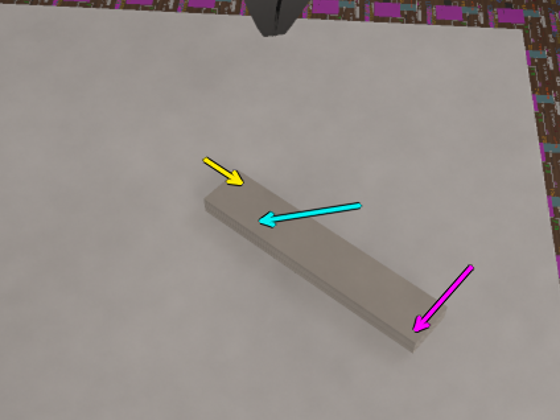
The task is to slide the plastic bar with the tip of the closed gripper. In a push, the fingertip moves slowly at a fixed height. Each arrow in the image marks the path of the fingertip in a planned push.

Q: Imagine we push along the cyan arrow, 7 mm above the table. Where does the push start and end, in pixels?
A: From (358, 205) to (261, 221)

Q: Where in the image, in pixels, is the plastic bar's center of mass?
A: (320, 256)

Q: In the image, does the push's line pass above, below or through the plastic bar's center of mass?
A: Above it

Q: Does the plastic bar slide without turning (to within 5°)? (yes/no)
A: no
